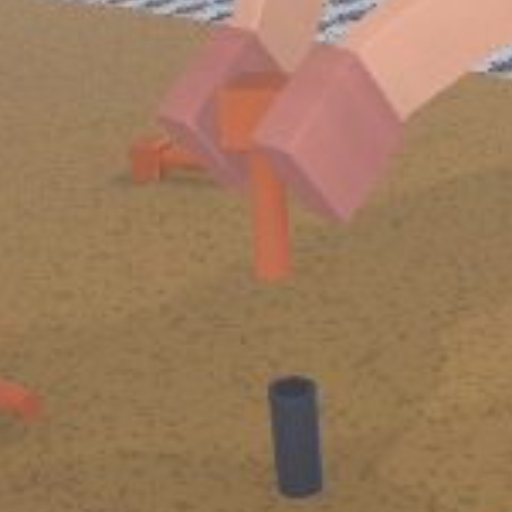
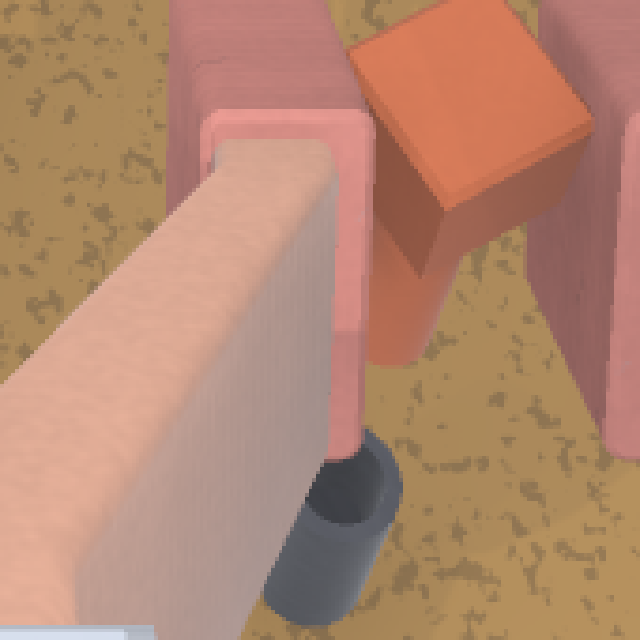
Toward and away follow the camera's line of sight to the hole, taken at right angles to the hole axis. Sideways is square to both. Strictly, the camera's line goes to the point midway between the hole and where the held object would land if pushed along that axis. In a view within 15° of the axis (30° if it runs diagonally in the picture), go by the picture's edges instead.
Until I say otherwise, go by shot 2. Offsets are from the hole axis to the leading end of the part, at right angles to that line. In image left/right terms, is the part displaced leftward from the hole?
Yes

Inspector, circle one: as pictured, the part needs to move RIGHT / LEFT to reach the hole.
Right

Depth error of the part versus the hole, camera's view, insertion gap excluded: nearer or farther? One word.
farther

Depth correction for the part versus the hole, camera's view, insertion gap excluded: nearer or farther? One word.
nearer
